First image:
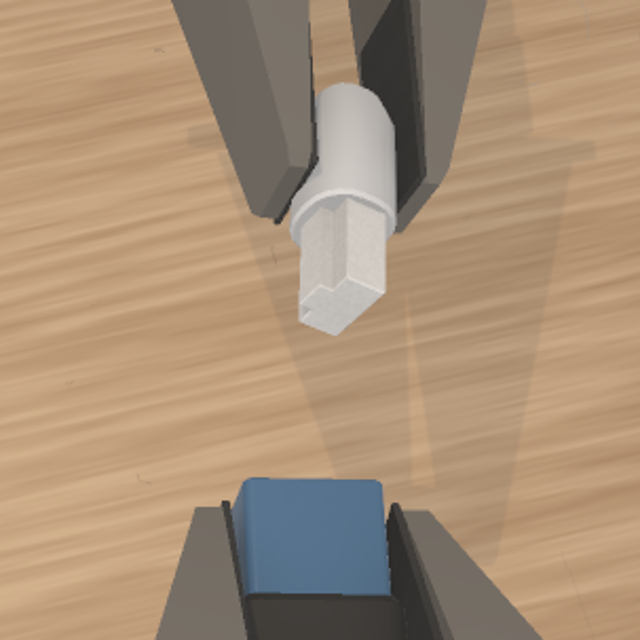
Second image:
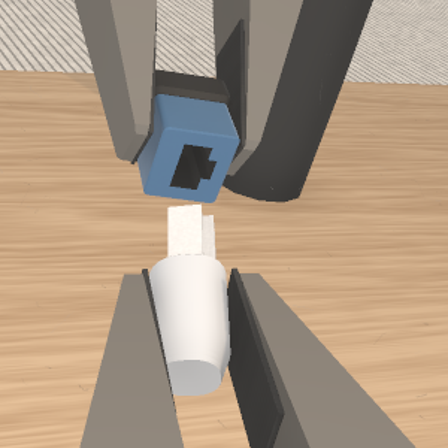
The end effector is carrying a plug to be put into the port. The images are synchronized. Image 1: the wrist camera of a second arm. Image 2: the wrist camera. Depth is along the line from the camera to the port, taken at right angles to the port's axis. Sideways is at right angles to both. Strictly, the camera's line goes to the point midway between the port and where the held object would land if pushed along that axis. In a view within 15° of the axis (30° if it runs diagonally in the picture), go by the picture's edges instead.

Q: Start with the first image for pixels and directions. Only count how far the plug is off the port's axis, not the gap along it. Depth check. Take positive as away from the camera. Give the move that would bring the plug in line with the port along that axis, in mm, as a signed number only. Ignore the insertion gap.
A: +1.8
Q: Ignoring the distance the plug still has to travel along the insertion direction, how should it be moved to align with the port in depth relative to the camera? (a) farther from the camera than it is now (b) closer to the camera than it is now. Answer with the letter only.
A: a
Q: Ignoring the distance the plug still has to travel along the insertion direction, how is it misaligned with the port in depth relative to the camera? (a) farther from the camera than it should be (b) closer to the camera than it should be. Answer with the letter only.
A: b
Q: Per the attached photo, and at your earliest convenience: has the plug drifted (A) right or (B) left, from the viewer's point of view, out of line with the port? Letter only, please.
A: A
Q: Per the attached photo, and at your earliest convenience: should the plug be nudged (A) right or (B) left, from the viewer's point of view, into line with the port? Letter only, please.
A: B
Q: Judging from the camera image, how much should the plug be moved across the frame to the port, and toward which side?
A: 7.4 mm toward the left
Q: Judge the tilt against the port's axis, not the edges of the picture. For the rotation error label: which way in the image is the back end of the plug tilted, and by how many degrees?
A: Right, 3.9°
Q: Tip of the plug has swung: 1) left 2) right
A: 1
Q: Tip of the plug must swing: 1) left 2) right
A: 2
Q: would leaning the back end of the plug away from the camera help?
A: no
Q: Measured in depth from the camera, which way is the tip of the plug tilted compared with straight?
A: Toward the camera
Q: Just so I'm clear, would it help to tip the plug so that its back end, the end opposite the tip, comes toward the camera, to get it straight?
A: Yes
